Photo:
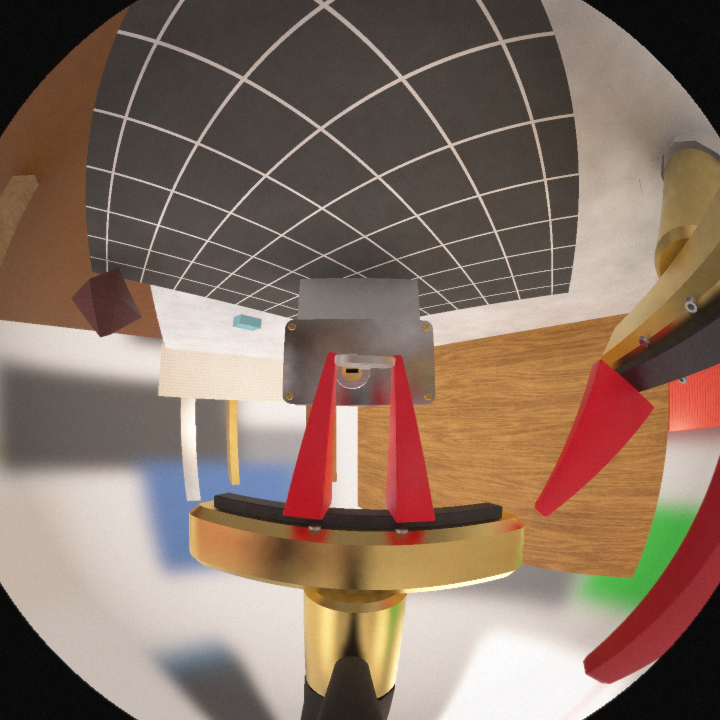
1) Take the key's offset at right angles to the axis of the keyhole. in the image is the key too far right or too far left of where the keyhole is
too far right
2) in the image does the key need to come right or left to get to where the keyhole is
left
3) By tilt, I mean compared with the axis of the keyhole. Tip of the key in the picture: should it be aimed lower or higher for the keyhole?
lower
